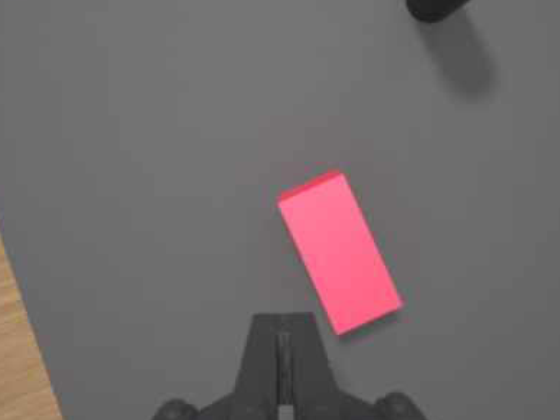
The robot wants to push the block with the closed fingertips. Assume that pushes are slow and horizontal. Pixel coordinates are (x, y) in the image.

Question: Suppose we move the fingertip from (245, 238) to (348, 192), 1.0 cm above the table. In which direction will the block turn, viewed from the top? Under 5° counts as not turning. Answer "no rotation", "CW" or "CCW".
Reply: CW

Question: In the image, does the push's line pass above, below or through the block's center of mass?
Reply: Above it

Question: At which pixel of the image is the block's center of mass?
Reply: (336, 247)

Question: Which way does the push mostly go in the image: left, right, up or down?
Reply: right
